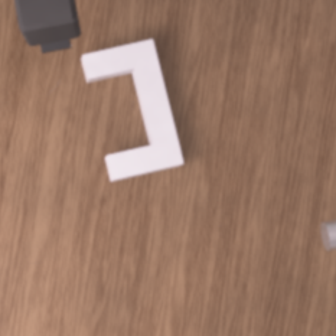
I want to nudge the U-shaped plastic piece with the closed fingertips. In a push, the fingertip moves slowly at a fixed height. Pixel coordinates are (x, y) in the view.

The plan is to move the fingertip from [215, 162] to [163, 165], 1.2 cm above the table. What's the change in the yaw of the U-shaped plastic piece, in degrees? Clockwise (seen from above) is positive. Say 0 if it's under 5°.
16
